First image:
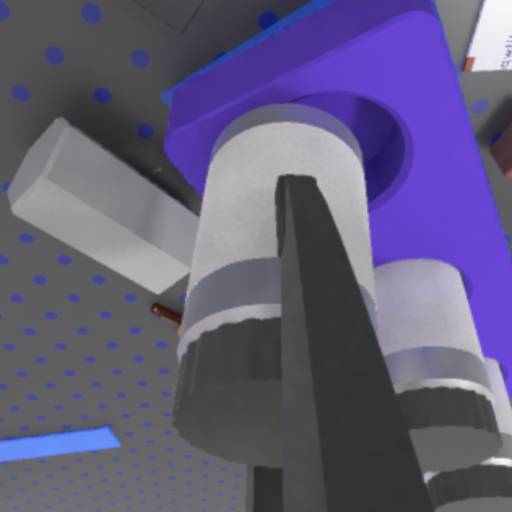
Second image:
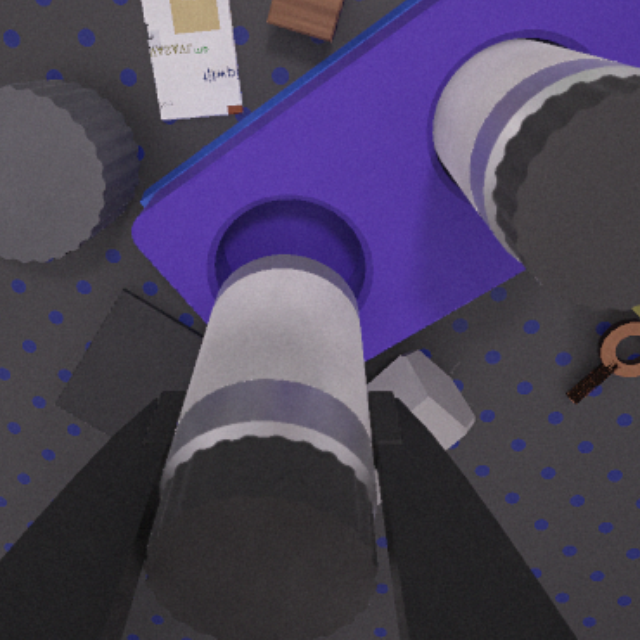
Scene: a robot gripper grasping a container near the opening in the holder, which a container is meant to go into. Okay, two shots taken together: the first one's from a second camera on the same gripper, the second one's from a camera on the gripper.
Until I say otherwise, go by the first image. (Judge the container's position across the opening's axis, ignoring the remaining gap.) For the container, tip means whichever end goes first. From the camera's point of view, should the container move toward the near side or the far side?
Toward the far side.
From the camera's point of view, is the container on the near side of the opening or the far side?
The near side.
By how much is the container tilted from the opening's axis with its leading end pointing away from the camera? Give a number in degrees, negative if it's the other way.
1
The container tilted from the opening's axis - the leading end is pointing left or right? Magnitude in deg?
right, 3°
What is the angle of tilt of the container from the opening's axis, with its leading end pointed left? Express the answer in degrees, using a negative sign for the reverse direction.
-3
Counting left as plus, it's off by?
11.1 mm
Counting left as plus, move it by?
-11.1 mm
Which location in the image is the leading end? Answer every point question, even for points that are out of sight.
[285, 165]
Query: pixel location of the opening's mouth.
[327, 166]
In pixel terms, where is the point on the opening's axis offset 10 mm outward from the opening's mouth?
[329, 190]
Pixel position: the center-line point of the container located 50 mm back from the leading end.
[279, 316]
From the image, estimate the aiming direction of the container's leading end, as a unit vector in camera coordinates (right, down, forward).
[0.07, -0.79, 0.61]
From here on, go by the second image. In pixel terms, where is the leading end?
[286, 314]
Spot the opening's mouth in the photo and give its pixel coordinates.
[289, 273]
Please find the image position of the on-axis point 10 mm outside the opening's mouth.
[288, 290]
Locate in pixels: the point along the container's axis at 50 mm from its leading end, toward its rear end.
[273, 453]
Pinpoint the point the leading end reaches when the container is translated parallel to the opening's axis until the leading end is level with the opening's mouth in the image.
[287, 309]
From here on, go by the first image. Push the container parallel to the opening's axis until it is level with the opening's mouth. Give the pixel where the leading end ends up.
[285, 159]
